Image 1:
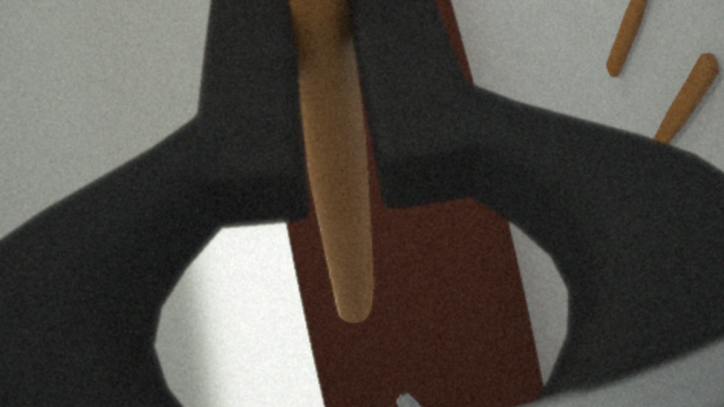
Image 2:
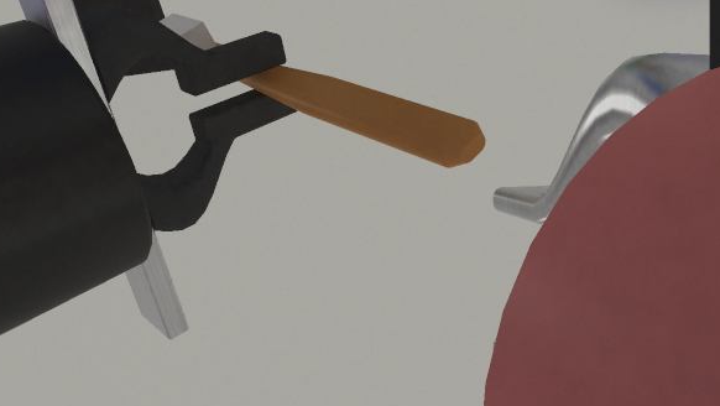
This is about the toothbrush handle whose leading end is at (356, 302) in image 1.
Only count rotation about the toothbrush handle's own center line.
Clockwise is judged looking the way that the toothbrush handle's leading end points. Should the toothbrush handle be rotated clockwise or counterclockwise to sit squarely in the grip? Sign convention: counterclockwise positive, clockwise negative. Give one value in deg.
15
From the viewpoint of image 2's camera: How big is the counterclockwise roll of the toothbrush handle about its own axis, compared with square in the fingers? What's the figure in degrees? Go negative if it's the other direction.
15
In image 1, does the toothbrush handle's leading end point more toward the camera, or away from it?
away
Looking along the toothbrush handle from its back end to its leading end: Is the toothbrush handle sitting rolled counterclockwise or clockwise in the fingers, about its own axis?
clockwise
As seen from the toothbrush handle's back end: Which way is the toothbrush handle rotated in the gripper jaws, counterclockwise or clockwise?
clockwise
